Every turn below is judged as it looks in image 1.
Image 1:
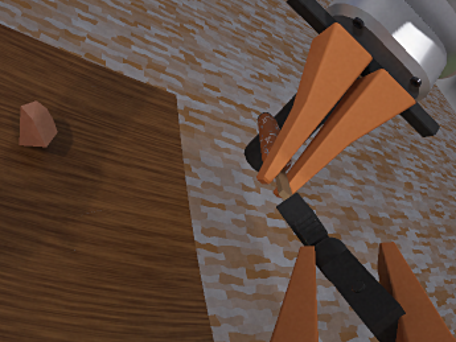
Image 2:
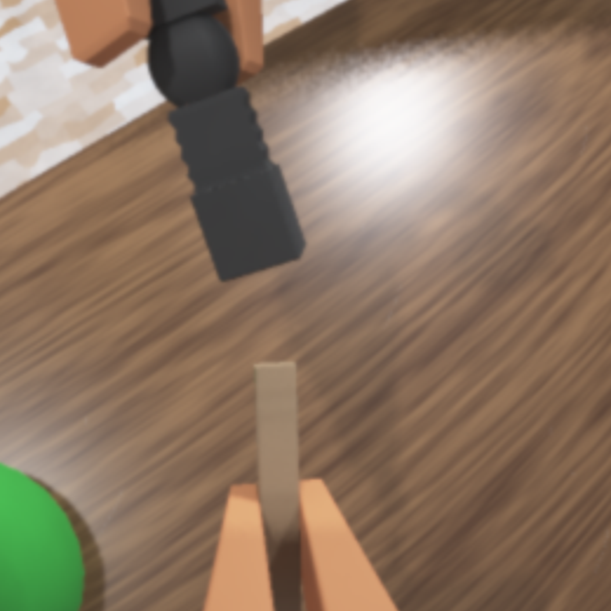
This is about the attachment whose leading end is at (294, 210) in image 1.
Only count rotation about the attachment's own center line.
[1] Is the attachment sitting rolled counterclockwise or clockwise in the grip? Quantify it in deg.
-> 27 deg counterclockwise
